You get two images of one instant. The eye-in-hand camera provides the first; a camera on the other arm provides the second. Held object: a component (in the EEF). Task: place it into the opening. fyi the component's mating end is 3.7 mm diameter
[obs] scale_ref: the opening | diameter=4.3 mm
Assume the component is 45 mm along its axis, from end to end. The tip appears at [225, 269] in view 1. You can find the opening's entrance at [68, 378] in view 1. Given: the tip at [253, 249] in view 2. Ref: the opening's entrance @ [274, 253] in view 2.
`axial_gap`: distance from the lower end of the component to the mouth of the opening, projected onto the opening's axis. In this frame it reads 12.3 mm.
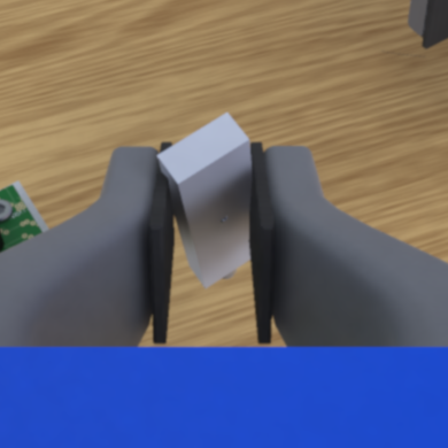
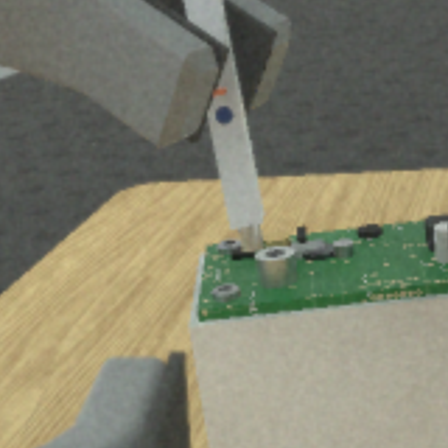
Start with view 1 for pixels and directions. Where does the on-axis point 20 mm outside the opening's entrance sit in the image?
[52, 330]
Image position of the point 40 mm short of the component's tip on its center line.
[206, 164]
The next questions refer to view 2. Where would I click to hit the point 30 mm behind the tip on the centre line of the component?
[216, 64]
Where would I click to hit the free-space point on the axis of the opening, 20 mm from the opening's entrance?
[261, 153]
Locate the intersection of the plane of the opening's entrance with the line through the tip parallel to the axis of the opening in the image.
[262, 317]
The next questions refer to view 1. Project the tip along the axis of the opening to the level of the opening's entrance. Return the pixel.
[224, 301]
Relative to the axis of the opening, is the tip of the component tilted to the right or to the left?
Right
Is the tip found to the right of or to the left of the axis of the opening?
Right
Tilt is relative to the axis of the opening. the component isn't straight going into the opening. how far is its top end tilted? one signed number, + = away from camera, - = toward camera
-7°
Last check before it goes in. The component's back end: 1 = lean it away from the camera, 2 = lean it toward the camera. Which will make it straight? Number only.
1
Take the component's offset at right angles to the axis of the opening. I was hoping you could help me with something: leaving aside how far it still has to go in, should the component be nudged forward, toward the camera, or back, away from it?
forward
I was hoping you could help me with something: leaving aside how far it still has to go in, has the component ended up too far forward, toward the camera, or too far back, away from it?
back
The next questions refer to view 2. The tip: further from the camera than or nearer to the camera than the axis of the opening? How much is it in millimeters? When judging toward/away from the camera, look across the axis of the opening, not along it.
Nearer, 31.8 mm
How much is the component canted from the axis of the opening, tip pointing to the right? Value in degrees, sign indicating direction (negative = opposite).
+3
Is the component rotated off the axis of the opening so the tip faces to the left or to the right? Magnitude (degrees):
Right, 3 degrees
